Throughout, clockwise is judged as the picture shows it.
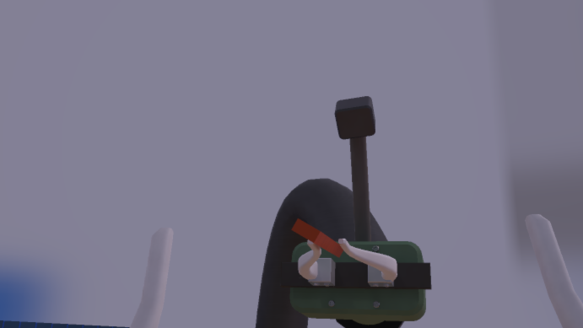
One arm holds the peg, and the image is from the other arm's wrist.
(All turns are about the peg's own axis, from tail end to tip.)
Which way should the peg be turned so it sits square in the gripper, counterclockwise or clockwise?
Counterclockwise

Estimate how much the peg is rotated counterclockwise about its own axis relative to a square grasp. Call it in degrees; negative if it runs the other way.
-30
